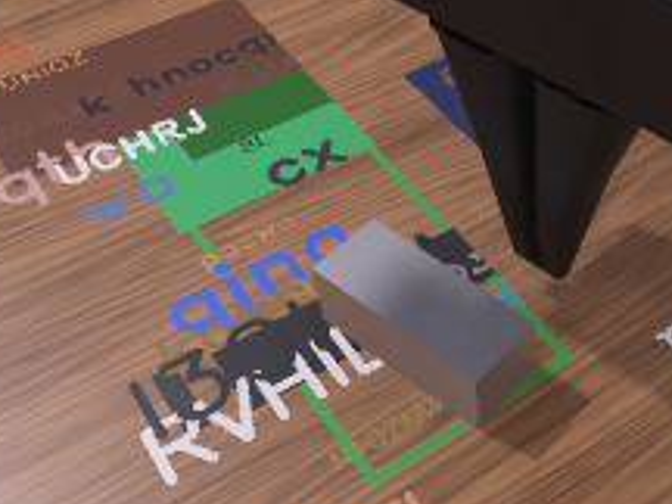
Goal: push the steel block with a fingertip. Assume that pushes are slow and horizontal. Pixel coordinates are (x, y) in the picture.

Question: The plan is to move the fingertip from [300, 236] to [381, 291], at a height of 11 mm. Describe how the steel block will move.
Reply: It slides along with almost no turn.
